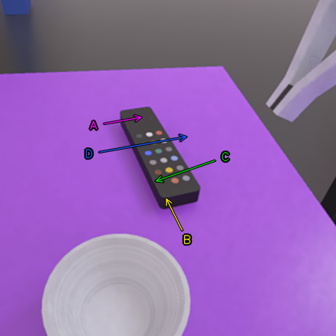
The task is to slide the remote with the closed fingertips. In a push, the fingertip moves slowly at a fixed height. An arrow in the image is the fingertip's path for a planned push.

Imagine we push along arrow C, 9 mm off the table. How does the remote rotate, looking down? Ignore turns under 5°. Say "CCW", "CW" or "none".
CW
